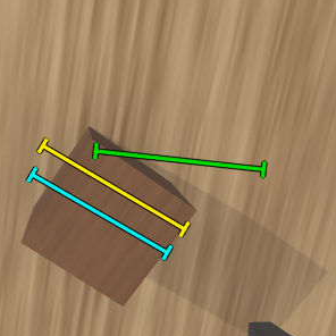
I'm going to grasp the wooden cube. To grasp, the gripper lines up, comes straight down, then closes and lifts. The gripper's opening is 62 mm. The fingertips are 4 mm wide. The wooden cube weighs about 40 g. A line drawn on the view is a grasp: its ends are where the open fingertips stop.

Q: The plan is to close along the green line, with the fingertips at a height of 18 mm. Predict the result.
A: A finger hits the wooden cube on the way in.
